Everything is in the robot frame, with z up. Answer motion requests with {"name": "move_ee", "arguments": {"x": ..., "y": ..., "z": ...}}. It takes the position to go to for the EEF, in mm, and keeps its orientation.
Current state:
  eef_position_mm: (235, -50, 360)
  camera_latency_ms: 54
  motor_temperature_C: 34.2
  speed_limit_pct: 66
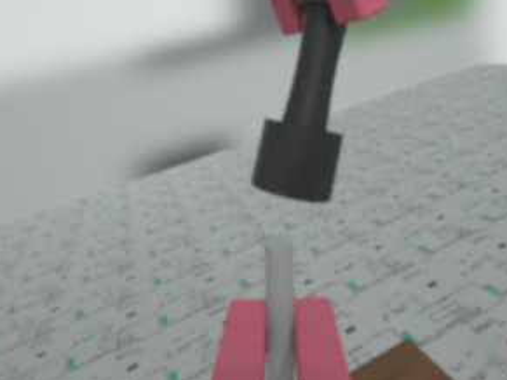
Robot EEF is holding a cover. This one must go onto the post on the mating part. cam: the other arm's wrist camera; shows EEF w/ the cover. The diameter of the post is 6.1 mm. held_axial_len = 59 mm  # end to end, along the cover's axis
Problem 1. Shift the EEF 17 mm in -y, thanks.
{"name": "move_ee", "arguments": {"x": 235, "y": -67, "z": 360}}
